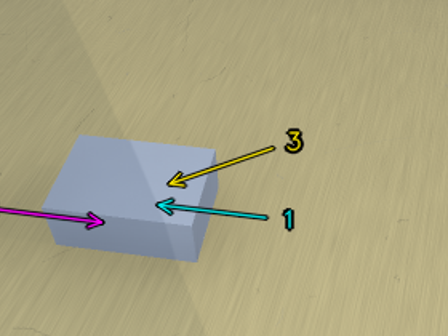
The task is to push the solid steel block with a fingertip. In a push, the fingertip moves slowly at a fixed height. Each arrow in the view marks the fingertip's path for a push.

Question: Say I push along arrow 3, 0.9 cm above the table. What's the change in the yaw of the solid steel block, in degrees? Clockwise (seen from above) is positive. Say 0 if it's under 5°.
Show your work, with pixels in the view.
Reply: The push goes from (273, 148) to (170, 183).
In the view, it goes mostly left.
The center of mass is at (136, 196).
The push's line passes through the center of mass.
Pushing left, through the center of mass, slides it with almost no turn.
Answer: 0
